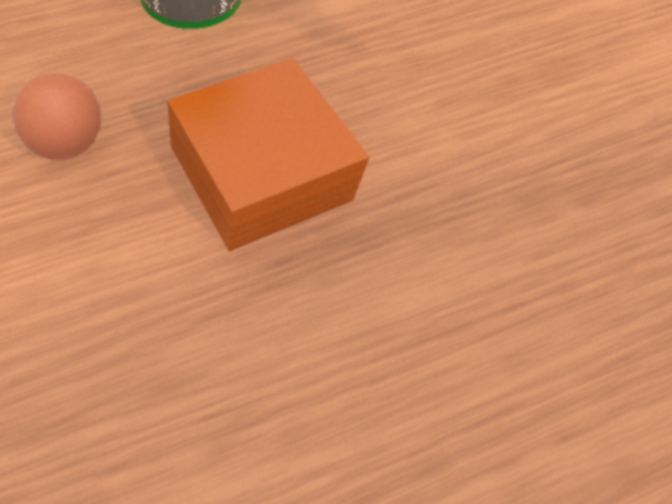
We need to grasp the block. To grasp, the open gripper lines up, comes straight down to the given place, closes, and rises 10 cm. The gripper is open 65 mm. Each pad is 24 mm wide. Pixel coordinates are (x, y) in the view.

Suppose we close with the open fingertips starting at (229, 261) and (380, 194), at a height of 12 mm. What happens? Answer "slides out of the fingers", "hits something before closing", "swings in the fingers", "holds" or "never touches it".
holds
